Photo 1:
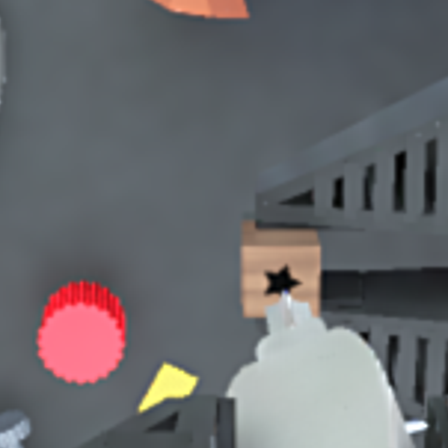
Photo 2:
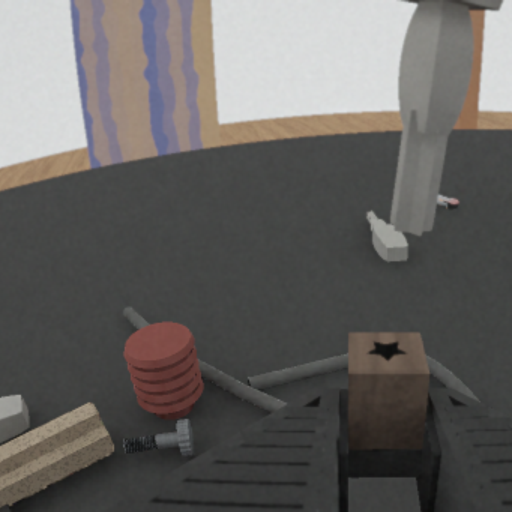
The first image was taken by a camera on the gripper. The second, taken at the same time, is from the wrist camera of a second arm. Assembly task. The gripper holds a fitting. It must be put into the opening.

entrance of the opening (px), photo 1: [281, 283]
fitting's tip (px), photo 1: [286, 311]
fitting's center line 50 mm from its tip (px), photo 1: [317, 427]
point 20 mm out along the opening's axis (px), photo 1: [285, 324]
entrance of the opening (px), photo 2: [386, 350]
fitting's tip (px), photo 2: [409, 228]
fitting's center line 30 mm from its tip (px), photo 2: [438, 33]
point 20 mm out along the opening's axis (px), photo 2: [390, 238]
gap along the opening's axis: 0.022 m
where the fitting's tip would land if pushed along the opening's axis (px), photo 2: [403, 350]
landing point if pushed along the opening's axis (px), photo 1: [281, 267]

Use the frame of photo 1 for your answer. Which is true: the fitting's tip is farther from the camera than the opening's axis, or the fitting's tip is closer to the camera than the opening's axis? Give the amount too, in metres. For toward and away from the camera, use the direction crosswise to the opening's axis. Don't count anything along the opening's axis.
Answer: closer, 0.003 m

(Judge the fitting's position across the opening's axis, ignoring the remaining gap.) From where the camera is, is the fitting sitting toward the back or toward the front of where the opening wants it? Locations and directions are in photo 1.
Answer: front

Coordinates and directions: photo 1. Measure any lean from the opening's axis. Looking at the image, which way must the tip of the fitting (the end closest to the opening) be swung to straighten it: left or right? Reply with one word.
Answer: right

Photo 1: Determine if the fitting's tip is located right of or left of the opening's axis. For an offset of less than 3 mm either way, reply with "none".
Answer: none

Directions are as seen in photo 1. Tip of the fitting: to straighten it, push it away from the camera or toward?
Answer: Toward

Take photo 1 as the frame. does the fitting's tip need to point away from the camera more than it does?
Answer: no

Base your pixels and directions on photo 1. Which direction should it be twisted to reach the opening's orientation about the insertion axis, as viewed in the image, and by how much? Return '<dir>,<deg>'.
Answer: clockwise,23

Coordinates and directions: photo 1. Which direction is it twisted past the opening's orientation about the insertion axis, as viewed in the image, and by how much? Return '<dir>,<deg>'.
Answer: counterclockwise,23
